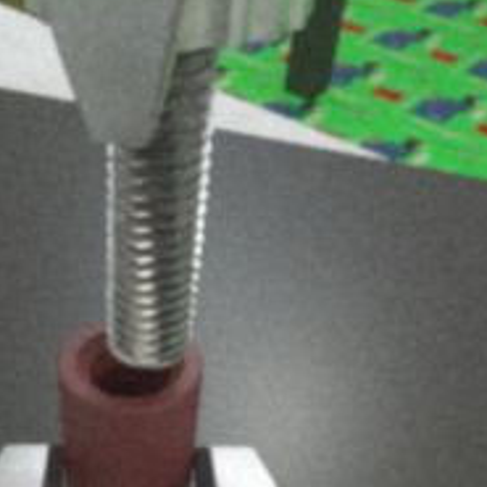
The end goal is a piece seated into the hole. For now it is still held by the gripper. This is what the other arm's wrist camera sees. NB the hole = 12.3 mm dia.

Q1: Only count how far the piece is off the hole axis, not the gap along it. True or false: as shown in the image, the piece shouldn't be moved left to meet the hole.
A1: False
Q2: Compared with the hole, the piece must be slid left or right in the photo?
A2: Left
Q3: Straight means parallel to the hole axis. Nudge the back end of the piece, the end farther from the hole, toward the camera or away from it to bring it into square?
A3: Toward the camera
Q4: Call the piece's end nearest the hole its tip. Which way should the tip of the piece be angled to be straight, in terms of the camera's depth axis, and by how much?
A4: Away from the camera, 2°
